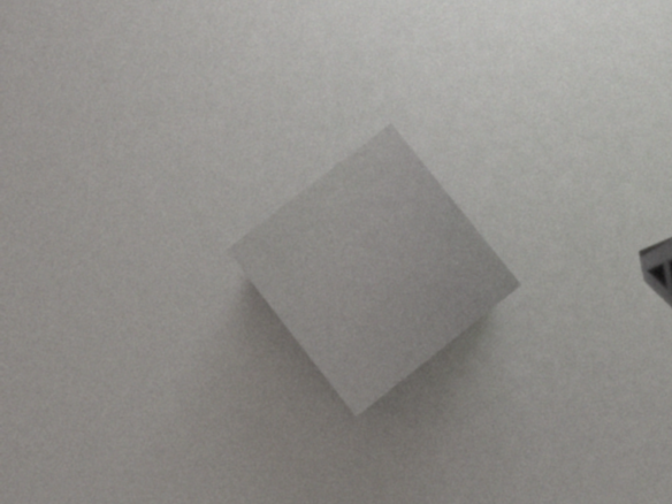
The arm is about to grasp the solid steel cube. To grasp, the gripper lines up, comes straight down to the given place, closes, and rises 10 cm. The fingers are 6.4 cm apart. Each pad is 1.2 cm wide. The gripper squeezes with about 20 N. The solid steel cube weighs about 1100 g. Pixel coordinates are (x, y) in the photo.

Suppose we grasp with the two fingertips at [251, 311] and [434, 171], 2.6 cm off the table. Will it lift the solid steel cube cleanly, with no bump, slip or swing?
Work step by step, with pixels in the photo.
Way in: clear.
The fingers overlap it by 2.7 cm from their tips.
Width at the pads: 5.2 cm
Once gripped, the pads press on it head-on.
Weight: about 1100 g
Center of mass: [372, 276], 1.3 cm horizontally from the middle of where it's gripped
The pads can hold that.
Answer: Yes
